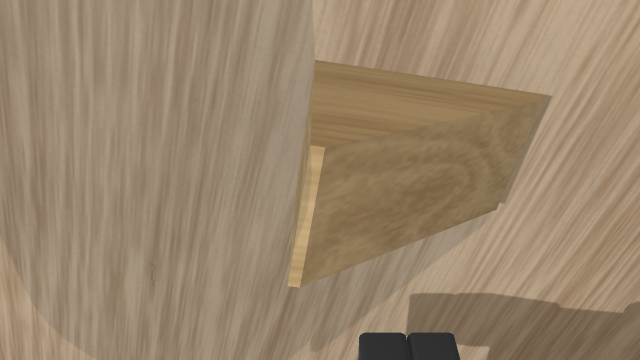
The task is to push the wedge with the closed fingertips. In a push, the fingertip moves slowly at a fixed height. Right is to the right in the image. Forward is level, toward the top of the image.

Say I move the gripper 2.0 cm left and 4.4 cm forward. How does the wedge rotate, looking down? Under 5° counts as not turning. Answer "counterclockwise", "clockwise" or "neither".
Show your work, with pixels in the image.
The push goes from [404, 355] to [321, 207].
In the image, it goes mostly up.
The center of mass is at [388, 161]. Projected to the push's height, it's at [389, 170].
The push's line passes left of the center of mass.
Pushing up, left of the center of mass, turns it clockwise.
Answer: clockwise

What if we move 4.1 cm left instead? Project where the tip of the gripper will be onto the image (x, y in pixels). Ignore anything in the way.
[234, 353]
